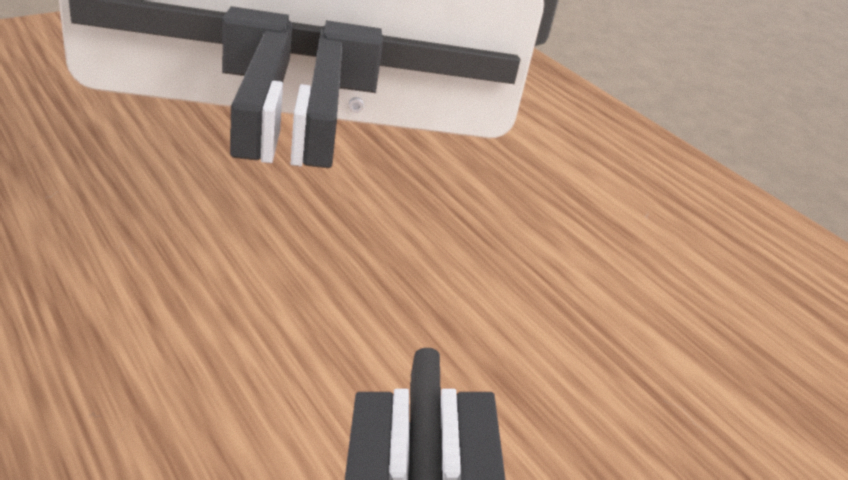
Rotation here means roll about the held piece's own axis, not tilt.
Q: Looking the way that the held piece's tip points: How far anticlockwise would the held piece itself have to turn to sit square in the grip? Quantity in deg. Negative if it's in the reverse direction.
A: 7.6
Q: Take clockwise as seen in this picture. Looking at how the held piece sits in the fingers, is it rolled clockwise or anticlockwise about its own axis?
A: clockwise
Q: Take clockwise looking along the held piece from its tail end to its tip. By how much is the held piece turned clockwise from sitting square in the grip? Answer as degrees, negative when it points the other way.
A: 7.6
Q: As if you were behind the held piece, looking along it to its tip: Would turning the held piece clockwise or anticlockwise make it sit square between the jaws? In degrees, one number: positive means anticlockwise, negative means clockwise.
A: 7.6
